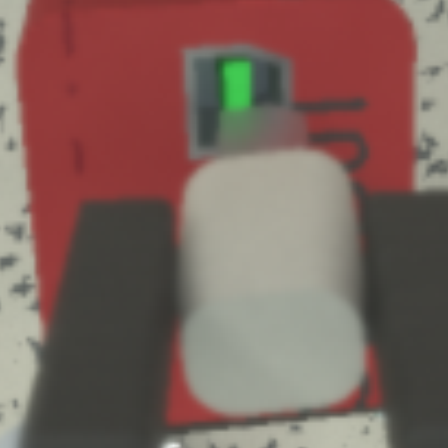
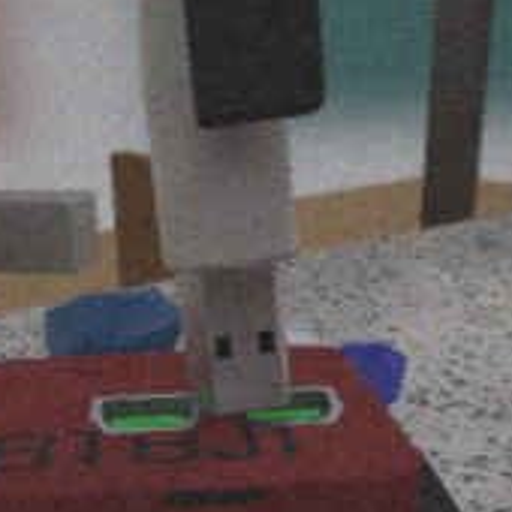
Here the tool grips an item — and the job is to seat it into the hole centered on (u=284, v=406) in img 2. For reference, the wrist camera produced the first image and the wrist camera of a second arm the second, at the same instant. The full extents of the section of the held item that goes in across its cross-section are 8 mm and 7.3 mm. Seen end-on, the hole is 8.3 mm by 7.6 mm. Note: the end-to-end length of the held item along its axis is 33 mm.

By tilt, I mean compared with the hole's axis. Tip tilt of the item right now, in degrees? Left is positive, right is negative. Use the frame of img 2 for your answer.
-5°
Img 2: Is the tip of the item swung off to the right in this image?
Yes.
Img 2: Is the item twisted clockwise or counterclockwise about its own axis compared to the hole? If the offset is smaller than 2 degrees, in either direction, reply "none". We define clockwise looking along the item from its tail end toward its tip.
counterclockwise
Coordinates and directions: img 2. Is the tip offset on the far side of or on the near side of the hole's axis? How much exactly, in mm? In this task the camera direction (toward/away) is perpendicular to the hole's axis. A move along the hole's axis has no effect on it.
near side, 3 mm
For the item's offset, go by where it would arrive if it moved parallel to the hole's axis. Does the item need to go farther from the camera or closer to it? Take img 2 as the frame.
Farther from the camera, by 3 mm.
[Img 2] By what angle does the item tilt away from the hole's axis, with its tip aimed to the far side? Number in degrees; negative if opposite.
-5
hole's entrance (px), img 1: (239,101)
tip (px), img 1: (267,146)
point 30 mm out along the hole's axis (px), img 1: (282,236)
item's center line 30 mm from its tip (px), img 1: (272,330)
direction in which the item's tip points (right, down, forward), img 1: [0.02, -0.42, 0.91]
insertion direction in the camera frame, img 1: [-0.08, -0.34, 0.94]
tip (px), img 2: (242,403)
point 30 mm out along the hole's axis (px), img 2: (288,32)
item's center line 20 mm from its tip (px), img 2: (218,160)
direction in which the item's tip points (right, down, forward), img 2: [0.13, 0.95, 0.28]
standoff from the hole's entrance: 1 mm
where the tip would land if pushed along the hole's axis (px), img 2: (243,416)
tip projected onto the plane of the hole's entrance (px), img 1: (265,142)
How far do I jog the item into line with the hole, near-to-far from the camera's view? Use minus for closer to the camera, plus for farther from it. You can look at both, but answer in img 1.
-4 mm
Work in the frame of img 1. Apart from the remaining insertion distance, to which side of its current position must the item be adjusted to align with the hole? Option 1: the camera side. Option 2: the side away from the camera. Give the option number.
1
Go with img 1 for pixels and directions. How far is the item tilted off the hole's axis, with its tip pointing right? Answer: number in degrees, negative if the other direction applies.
7
